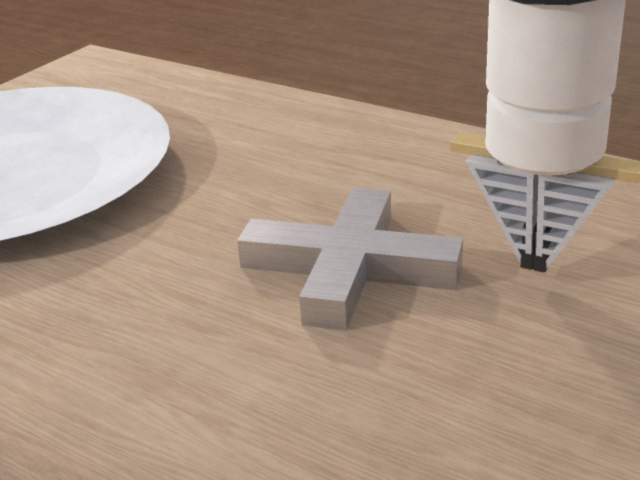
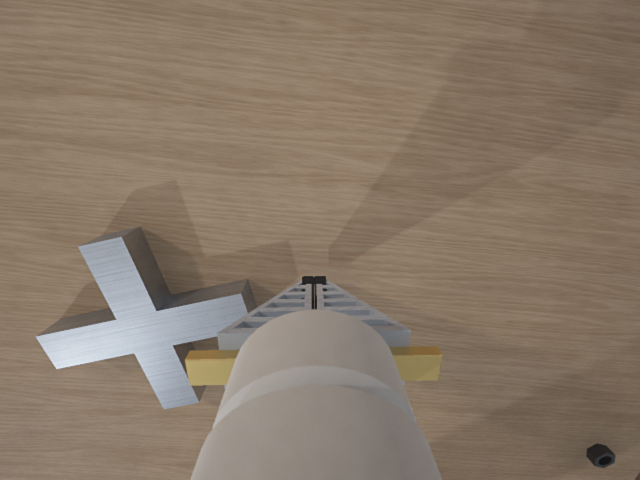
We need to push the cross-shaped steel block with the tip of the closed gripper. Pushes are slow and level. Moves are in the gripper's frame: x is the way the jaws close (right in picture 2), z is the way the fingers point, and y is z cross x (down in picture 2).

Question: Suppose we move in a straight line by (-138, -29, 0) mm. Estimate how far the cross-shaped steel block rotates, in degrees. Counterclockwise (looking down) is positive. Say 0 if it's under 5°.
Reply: 31

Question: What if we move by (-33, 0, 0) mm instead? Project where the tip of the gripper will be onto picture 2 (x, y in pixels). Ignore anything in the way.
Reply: (259, 285)

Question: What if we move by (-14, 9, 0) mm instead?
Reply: (292, 297)

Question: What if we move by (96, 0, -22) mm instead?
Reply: (488, 301)

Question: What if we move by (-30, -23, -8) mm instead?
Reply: (260, 256)
